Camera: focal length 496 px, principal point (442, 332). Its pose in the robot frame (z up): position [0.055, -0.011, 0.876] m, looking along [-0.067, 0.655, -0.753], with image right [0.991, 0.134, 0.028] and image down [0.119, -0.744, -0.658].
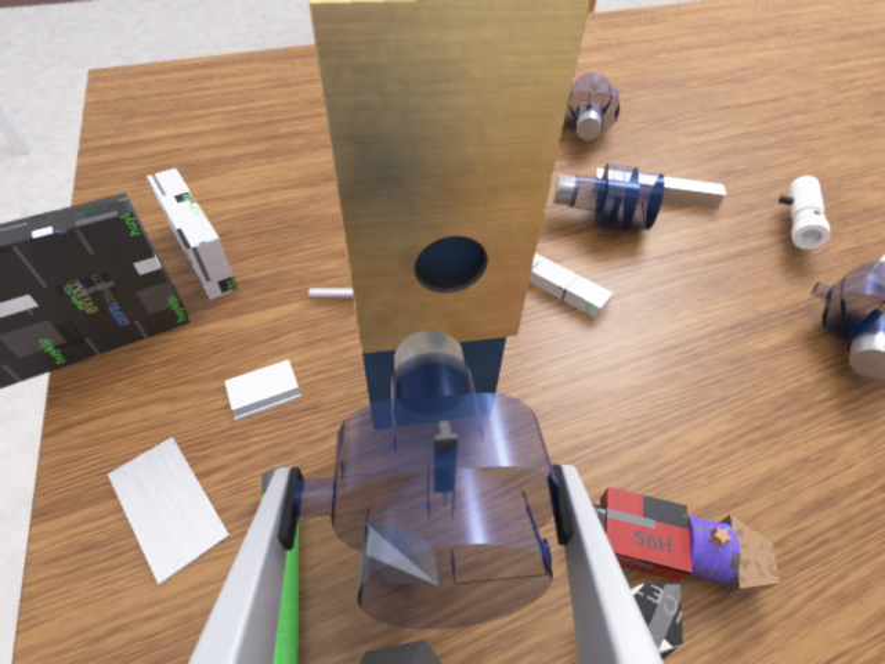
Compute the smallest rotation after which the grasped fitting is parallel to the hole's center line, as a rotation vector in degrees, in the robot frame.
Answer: [8, 3, 4]
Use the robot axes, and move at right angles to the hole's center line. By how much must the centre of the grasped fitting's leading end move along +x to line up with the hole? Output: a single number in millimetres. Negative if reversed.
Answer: 10.0
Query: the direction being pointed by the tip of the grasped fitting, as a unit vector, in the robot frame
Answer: [-0.23, 0.96, -0.15]
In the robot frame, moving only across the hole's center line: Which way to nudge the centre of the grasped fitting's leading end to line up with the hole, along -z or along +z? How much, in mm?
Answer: +z, 12.3 mm
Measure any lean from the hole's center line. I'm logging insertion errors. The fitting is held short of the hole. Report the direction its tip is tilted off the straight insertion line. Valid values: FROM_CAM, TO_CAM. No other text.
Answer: FROM_CAM
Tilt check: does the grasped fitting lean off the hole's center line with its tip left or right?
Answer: right
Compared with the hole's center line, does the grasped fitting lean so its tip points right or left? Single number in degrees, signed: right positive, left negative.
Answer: 2.5
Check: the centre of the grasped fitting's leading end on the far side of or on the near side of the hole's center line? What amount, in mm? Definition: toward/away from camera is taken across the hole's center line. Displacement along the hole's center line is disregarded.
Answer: far side, 10.2 mm
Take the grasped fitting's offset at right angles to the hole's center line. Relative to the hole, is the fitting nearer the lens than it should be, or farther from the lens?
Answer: Farther
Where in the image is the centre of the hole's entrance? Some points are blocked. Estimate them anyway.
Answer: (451, 266)
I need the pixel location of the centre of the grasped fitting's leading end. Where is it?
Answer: (428, 354)
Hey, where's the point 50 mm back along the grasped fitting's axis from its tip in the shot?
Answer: (447, 515)
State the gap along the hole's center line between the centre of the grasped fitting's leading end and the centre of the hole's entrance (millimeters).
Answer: 23.2 mm
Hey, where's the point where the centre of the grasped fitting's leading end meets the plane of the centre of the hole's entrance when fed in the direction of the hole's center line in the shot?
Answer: (417, 298)
